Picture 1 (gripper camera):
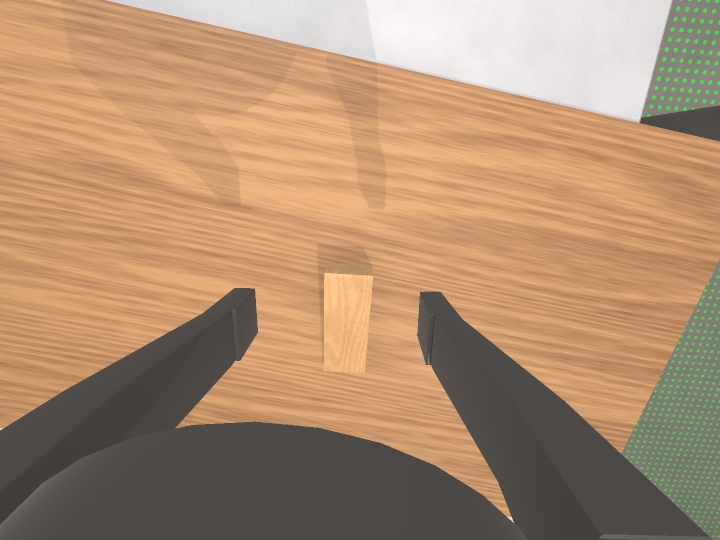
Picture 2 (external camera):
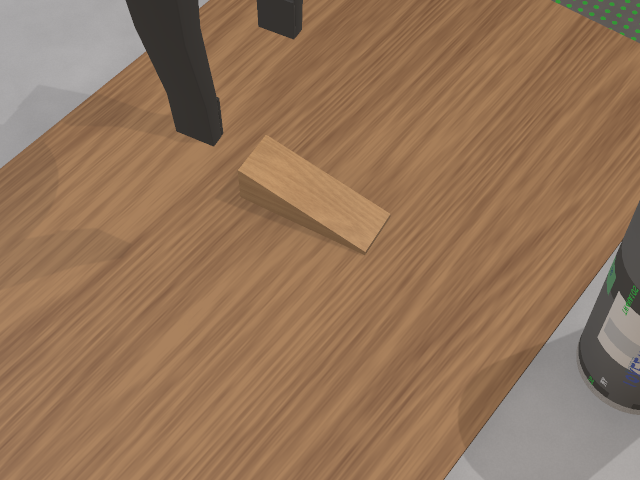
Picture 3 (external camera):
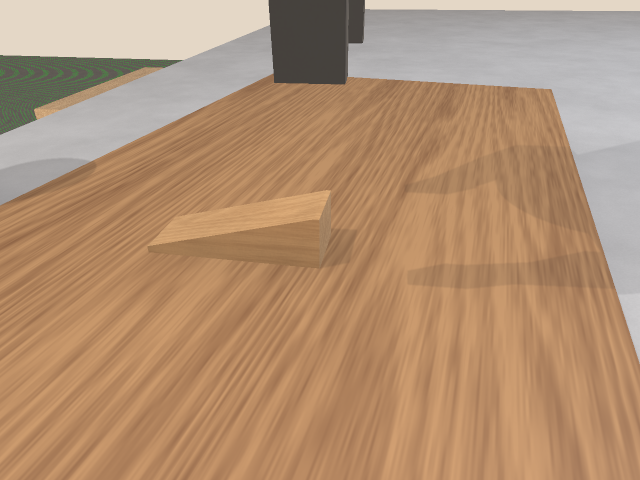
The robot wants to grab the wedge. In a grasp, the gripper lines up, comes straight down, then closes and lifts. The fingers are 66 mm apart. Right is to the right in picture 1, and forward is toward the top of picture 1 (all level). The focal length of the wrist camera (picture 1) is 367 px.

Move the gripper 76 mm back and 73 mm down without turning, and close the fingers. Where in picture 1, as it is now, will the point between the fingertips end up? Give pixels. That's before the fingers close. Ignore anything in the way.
(347, 375)

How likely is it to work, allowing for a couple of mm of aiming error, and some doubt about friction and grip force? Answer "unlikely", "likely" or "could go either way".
could go either way

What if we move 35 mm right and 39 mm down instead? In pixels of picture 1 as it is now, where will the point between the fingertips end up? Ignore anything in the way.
(411, 282)

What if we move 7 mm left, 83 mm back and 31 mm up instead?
(318, 539)

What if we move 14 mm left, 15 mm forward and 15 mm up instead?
(294, 290)

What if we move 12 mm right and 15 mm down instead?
(366, 299)

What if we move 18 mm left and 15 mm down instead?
(298, 298)

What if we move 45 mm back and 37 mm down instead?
(343, 361)

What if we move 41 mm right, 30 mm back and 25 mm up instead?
(444, 416)
